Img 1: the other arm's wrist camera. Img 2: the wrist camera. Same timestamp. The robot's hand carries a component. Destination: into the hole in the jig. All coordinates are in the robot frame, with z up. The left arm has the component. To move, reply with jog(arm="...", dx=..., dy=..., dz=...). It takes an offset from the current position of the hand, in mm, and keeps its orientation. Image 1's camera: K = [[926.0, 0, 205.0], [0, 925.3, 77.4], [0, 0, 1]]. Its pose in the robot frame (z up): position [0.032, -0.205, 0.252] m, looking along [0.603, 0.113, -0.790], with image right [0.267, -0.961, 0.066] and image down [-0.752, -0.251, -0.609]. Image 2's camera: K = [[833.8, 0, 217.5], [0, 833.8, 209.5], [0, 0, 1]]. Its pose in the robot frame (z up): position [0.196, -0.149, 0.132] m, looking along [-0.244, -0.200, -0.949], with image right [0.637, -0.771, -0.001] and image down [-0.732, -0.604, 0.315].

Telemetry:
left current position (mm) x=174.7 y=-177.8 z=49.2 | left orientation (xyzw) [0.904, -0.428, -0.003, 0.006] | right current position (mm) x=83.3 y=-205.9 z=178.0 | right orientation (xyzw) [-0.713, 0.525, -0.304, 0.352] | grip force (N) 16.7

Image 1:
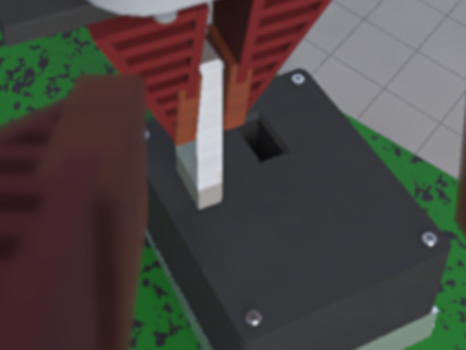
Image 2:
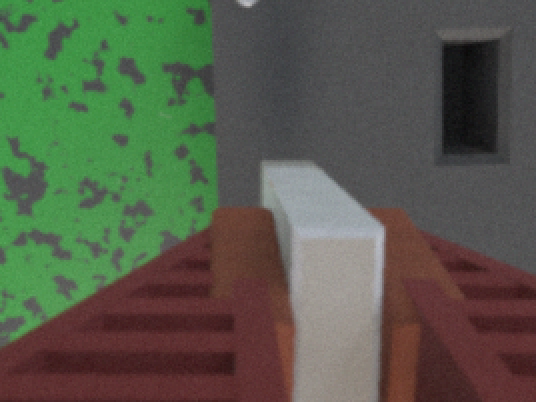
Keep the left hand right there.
jog(arm="left", dx=0.0, dy=0.0, dz=0.0)
